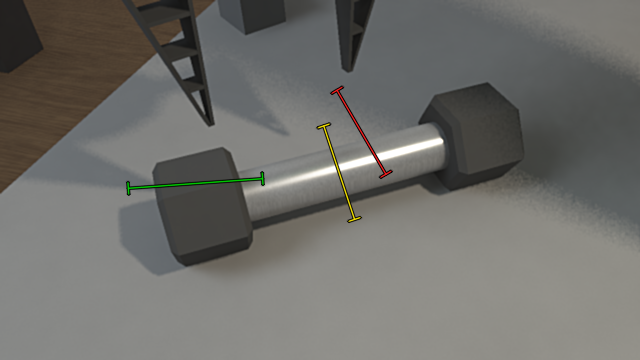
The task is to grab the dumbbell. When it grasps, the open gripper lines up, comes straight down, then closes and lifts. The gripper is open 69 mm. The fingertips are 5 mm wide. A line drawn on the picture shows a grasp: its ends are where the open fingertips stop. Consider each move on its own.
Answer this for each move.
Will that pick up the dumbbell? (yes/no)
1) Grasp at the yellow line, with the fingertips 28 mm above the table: no
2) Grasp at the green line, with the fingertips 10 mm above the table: no
